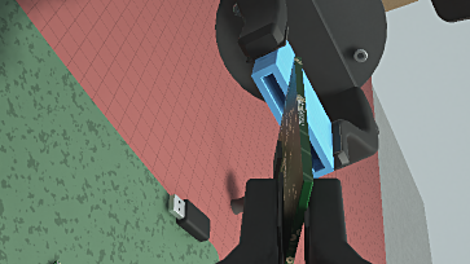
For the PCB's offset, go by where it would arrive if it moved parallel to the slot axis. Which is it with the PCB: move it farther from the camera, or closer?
Move it farther from the camera, 6 mm.

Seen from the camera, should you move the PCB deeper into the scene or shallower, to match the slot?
Deeper

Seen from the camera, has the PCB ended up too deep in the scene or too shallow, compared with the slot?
Too shallow

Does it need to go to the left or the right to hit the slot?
right

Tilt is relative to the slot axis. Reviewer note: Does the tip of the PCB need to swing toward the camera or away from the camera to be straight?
The tip needs to swing 2° away from the camera.

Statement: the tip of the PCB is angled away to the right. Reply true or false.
false

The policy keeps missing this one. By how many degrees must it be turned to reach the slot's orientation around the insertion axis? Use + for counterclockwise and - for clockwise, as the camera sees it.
37°

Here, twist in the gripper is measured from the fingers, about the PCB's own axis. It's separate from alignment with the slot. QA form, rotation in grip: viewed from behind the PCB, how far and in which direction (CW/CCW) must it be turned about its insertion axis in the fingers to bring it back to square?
11° CCW

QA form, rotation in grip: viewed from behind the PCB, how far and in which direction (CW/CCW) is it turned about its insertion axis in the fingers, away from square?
11° CW

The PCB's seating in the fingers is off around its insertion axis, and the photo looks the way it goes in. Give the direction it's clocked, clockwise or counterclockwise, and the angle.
clockwise, 11°
